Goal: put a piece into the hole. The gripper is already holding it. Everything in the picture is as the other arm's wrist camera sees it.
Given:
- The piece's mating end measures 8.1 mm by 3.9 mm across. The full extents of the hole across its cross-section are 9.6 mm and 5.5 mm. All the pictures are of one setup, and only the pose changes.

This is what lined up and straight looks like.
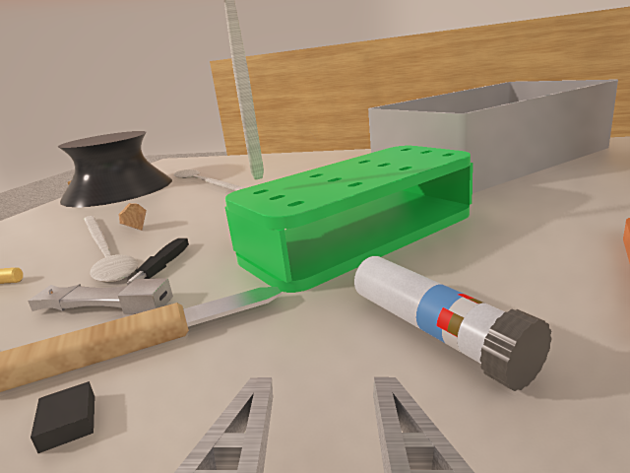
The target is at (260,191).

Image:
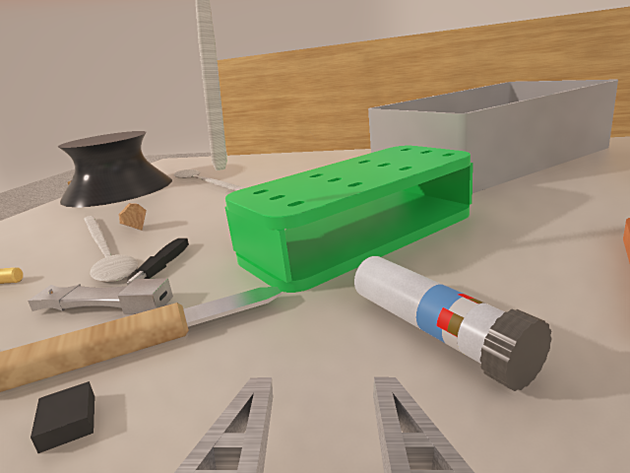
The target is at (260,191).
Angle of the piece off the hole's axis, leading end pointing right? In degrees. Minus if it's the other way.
-5
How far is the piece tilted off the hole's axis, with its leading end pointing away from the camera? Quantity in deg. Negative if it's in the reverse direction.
-3

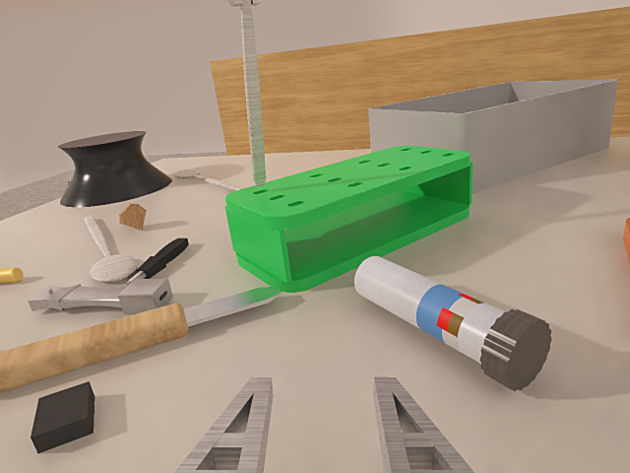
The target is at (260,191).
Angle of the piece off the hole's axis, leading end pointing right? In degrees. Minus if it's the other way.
-5
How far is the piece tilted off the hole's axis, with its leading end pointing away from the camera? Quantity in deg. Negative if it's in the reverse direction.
6

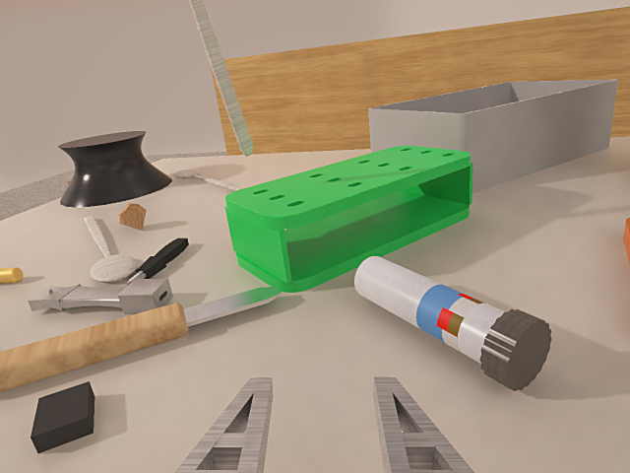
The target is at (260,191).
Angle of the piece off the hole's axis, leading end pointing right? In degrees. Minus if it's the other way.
9
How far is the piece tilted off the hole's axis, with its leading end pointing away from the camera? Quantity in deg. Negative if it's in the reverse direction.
4

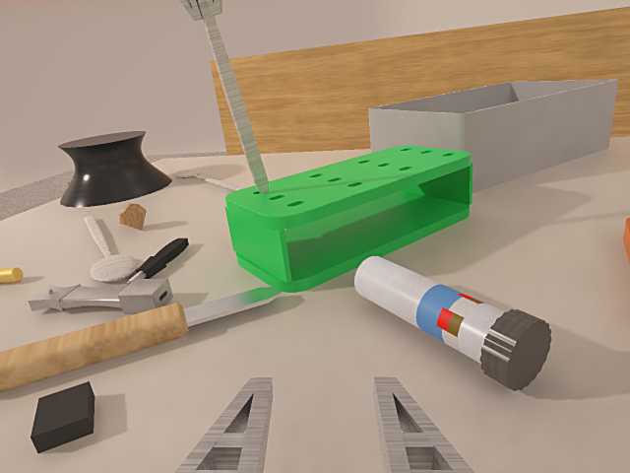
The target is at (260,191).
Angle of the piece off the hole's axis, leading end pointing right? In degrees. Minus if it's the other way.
8
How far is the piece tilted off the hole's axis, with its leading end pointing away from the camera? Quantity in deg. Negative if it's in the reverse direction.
3
